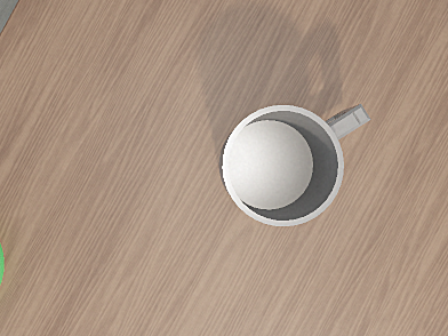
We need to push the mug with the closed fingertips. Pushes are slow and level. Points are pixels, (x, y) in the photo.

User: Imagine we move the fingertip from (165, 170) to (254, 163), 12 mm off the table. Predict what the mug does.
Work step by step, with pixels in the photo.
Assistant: In the photo, it goes mostly right.
The center of mass is at (281, 160). Projected to the push's height, it's at (276, 160).
The push's line passes through the center of mass.
Pushing right, through the center of mass, slides it with almost no turn.
Answer: It slides along with almost no turn.
